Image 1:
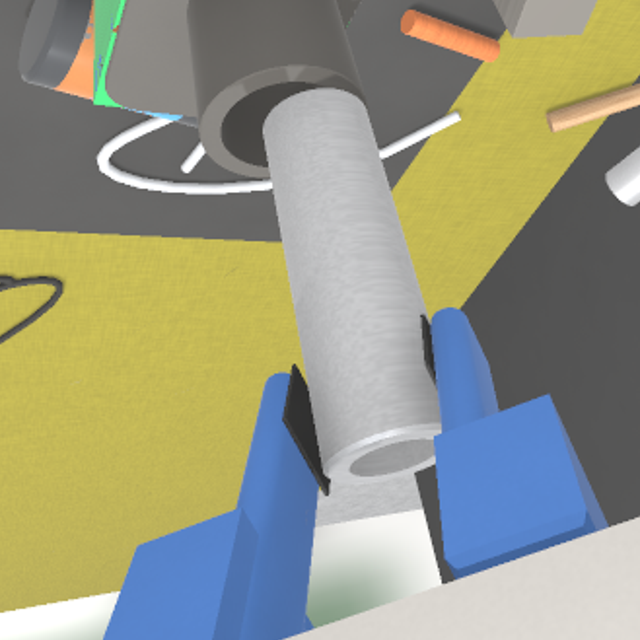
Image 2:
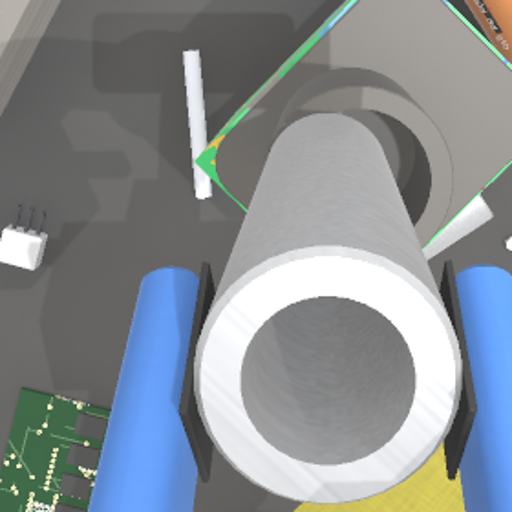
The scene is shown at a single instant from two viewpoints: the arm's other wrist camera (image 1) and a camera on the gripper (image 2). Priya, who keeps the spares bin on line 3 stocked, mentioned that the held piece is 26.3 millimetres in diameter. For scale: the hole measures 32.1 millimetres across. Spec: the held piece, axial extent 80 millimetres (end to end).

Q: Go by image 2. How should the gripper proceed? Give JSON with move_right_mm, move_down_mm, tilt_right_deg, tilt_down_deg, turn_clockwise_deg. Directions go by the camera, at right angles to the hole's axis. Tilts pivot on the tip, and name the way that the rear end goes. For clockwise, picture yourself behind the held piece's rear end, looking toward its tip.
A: {"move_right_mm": 6.9, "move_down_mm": 2.2, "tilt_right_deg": 0, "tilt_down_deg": 0, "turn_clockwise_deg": 0}

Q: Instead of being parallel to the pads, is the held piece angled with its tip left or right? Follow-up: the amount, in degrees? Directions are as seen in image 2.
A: 0.0°
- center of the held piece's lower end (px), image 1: x=315, y=125
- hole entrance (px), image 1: x=286, y=127
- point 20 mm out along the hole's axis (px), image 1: x=299, y=191
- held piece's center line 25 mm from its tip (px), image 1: x=335, y=207
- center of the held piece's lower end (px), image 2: x=326, y=172
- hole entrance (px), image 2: x=358, y=180
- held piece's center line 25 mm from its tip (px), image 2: x=327, y=207
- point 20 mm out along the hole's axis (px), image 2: x=363, y=208
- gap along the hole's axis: 1 mm
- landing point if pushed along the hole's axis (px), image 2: x=326, y=171
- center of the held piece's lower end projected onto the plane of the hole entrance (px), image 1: x=314, y=121
